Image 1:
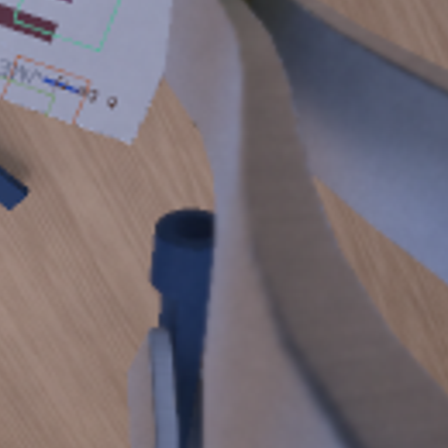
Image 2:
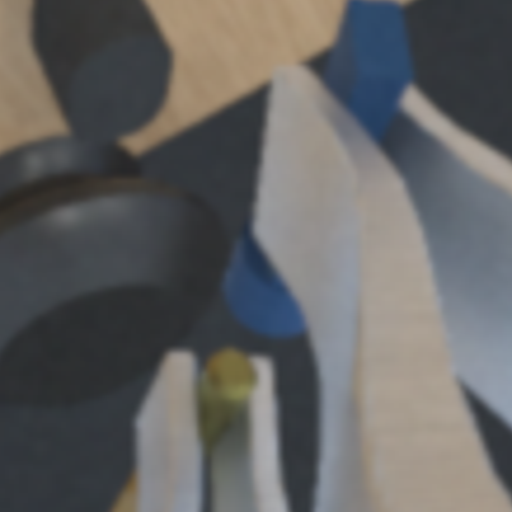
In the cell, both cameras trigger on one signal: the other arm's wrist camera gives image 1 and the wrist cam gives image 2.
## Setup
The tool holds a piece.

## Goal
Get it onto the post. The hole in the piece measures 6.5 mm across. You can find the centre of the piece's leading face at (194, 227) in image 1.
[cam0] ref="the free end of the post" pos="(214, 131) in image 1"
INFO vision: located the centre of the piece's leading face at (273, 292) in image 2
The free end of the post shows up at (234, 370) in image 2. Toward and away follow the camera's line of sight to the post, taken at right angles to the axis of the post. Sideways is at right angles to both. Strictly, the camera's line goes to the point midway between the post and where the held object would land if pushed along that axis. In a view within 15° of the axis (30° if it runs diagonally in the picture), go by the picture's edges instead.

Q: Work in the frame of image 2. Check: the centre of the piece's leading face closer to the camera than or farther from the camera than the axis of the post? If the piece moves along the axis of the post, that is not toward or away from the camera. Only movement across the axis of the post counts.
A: Farther
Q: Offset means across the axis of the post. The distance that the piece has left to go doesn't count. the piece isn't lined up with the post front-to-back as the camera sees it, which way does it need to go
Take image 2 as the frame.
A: forward, toward the camera
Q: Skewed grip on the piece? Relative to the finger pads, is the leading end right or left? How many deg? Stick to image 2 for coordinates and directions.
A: 2° right
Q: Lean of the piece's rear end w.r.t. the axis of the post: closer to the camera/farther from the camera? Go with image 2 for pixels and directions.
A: Farther
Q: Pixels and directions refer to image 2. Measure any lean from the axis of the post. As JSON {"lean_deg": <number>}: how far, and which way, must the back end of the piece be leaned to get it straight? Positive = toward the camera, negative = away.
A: {"lean_deg": 2}
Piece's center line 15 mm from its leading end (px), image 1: (183, 315)
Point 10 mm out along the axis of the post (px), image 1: (205, 198)
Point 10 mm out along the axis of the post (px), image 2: (258, 331)
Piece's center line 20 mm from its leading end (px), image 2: (319, 185)
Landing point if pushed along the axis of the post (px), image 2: (236, 356)
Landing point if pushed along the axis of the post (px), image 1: (208, 125)
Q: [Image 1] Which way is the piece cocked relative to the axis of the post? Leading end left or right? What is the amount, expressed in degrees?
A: 1° left
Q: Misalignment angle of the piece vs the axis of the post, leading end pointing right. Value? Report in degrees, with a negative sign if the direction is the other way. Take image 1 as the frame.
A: -1
